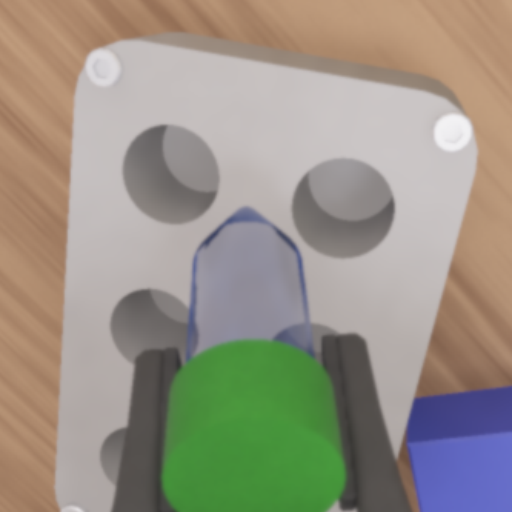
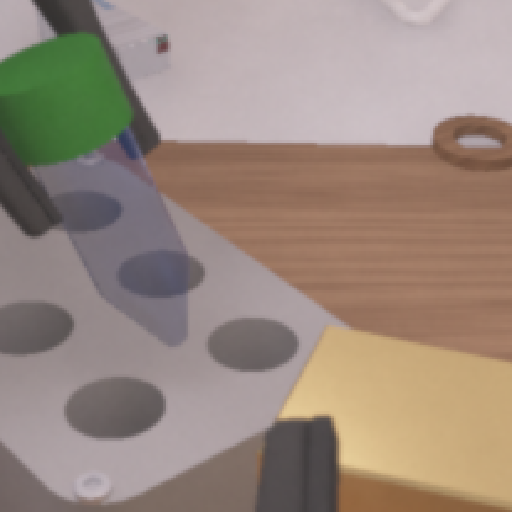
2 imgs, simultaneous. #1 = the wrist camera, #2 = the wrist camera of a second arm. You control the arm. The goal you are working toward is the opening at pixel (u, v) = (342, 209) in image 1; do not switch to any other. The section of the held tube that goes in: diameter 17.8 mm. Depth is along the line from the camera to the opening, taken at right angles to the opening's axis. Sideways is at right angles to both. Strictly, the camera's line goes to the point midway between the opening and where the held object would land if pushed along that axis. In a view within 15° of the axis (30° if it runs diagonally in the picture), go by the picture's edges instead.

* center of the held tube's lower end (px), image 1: [246, 217]
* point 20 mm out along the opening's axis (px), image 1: [332, 242]
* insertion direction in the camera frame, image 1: [0.18, -0.39, 0.90]
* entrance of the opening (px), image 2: [115, 407]
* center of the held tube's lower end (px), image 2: [176, 339]
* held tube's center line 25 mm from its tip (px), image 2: [123, 233]
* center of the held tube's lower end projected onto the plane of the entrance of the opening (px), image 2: [178, 367]
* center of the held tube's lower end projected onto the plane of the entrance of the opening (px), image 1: [253, 207]
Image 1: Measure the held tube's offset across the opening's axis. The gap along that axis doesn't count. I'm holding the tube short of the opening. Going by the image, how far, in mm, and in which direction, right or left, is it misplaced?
15 mm, left
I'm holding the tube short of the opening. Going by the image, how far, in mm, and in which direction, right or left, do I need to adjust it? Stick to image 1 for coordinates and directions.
15 mm, right
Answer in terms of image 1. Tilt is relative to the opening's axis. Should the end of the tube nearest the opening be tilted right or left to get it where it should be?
right
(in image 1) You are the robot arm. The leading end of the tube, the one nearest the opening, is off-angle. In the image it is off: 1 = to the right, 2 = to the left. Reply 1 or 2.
2
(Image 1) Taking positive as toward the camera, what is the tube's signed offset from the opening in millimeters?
-7 mm
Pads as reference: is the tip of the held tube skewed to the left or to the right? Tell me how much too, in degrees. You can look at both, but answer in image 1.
0 deg
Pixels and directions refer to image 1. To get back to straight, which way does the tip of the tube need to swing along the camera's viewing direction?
Away from the camera
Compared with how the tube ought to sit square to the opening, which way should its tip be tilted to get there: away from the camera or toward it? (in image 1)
Away from the camera
